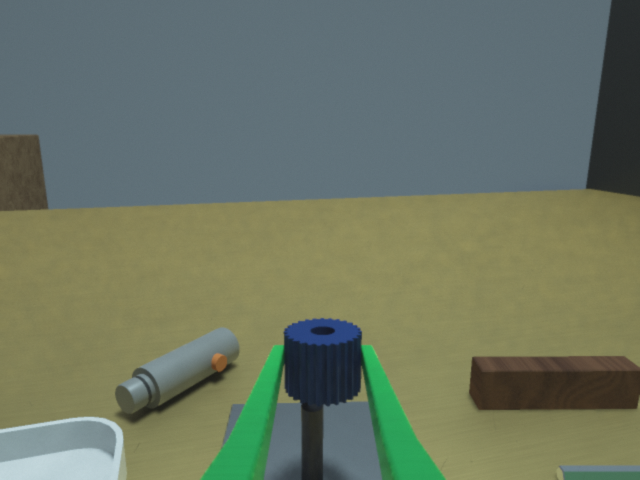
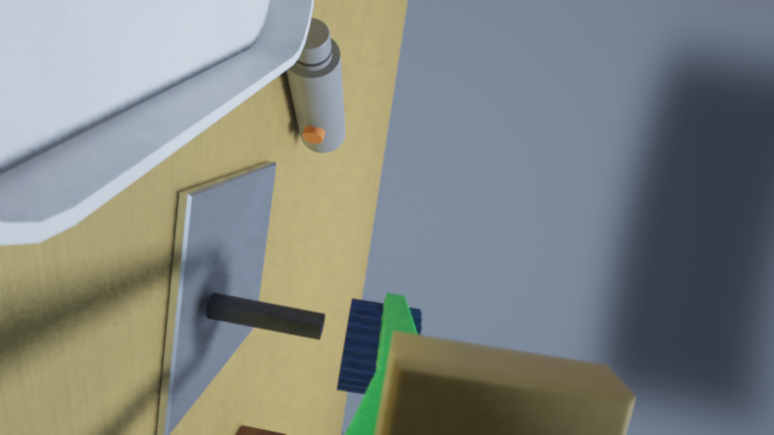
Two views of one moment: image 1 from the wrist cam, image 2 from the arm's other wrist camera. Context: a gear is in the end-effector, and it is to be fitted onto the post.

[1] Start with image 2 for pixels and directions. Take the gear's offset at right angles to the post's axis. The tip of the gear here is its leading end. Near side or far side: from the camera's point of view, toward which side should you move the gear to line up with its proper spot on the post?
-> Near side
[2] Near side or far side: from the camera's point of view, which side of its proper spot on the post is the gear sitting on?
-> Far side
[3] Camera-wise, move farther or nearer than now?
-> Nearer
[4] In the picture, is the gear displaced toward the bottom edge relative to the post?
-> Yes
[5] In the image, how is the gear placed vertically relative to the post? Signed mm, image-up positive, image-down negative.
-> -3.6 mm
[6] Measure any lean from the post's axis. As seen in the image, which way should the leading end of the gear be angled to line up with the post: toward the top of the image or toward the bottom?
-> top
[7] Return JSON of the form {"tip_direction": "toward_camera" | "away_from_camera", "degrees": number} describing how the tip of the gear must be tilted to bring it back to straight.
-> {"tip_direction": "away_from_camera", "degrees": 4}
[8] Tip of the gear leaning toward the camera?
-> Yes
